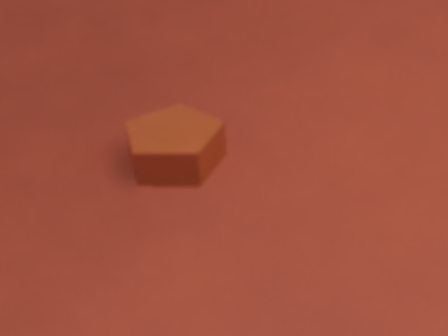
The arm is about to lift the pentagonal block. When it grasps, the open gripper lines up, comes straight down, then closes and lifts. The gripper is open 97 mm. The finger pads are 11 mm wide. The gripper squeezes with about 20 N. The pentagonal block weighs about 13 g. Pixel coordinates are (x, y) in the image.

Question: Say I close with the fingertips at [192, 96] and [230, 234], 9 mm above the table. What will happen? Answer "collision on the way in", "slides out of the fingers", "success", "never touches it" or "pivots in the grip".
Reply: slides out of the fingers
